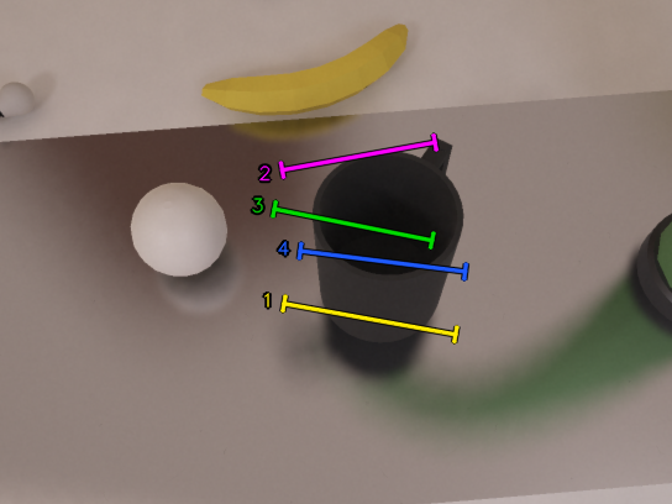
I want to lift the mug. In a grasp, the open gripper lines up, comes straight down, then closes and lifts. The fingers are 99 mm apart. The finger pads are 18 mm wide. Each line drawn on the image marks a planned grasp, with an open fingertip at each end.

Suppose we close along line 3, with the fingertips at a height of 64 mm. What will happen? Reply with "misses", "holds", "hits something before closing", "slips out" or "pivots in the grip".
hits something before closing
